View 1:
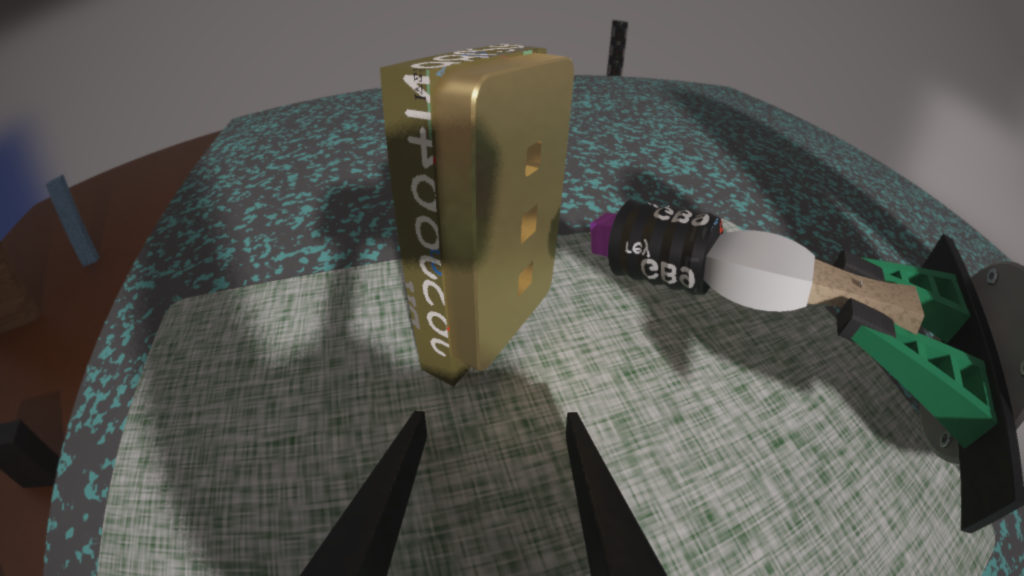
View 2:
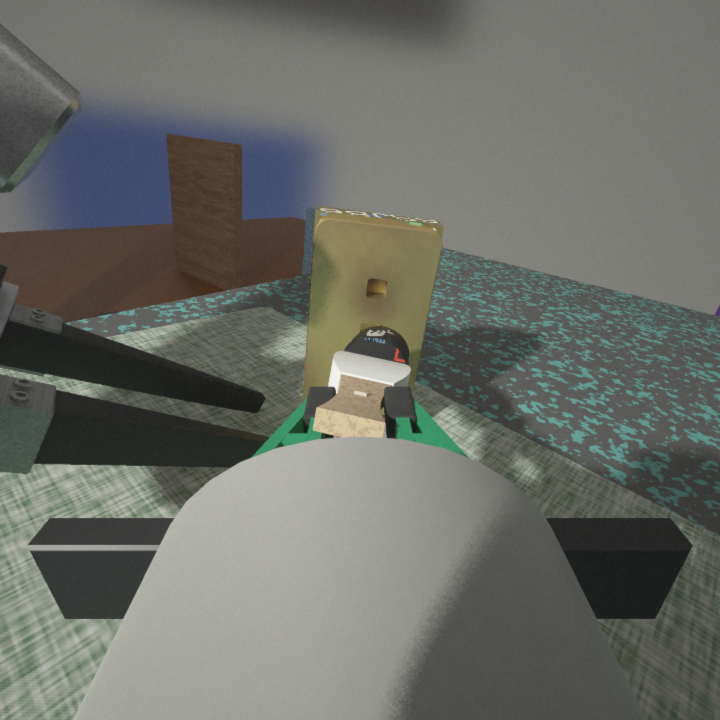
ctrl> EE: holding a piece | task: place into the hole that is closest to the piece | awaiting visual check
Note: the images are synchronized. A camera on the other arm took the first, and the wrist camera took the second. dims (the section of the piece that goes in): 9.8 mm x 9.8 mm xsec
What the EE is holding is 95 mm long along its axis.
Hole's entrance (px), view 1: (529, 223)
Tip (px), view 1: (598, 232)
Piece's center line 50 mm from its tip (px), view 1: (762, 267)
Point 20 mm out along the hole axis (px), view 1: (587, 243)
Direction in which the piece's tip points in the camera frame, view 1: [-0.76, -0.23, 0.61]
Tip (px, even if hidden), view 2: (381, 349)
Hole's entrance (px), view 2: (370, 334)
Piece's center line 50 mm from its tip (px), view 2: (369, 376)
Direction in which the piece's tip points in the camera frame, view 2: [0.12, -0.20, 0.97]
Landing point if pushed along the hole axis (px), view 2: (379, 329)
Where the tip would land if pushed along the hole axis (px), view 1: (535, 212)

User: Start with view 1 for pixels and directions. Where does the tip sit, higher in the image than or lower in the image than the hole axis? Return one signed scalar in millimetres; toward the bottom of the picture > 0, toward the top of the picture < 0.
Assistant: -4.2

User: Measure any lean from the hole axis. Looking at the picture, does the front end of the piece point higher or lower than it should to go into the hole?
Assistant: lower

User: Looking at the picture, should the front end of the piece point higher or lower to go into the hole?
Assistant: higher

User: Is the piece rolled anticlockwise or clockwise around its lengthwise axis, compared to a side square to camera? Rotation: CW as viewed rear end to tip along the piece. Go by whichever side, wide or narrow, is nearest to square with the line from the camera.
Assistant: Anticlockwise

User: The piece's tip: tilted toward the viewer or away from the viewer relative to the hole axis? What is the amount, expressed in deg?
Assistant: Away, 15°

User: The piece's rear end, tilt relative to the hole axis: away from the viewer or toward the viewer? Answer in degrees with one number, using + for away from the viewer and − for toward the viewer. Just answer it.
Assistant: -15

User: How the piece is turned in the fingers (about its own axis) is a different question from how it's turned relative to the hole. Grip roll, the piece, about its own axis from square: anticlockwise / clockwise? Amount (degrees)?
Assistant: Clockwise, 11°

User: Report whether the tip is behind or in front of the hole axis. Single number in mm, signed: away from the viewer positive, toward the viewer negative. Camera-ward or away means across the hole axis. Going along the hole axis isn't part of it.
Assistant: 1.9

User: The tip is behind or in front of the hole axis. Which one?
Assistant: Behind

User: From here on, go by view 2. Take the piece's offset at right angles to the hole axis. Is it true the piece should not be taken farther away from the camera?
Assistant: No

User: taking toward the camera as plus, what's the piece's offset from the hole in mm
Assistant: +1.7 mm

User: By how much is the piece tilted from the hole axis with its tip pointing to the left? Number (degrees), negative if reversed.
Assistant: -6
